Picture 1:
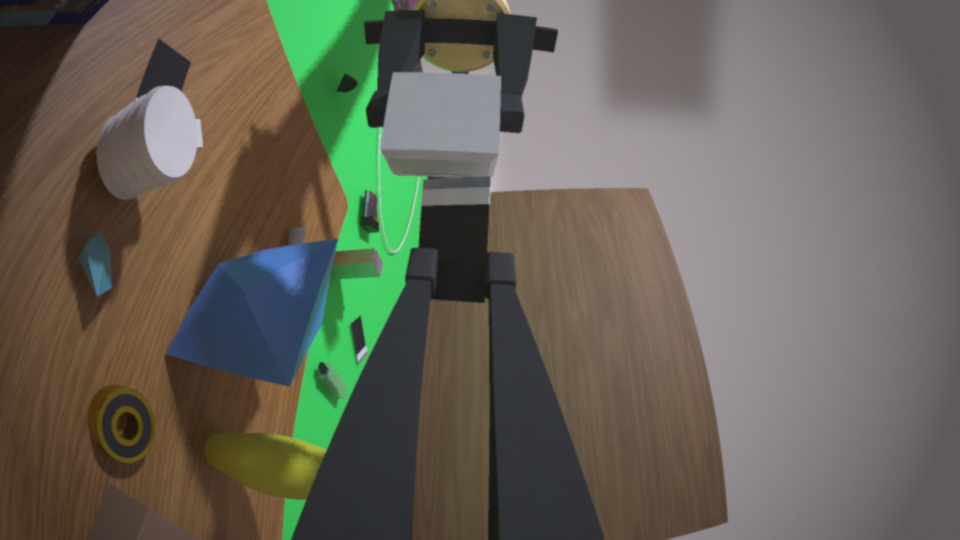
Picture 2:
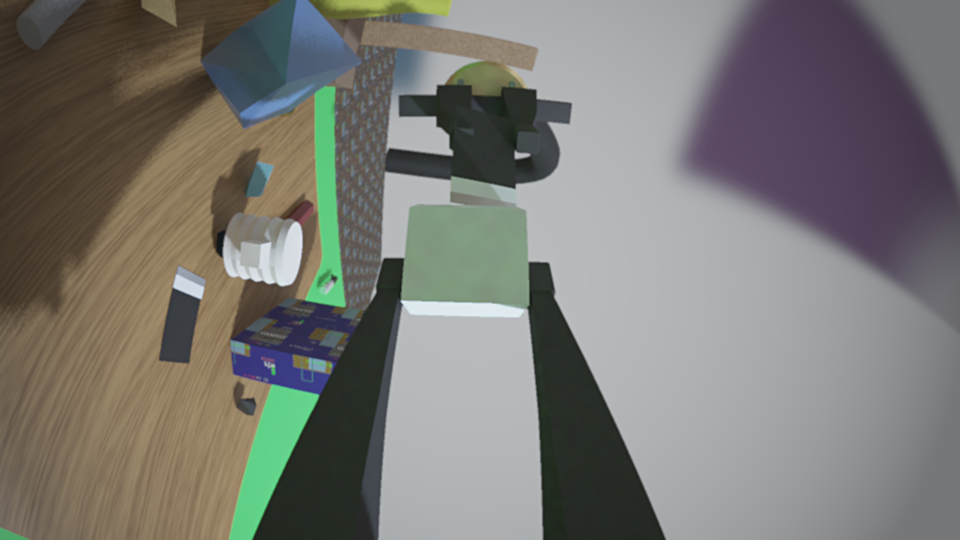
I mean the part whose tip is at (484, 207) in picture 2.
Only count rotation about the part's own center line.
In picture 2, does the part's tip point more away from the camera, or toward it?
Toward
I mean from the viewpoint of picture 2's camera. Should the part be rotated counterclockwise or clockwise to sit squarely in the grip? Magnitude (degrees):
Counterclockwise, 19 degrees
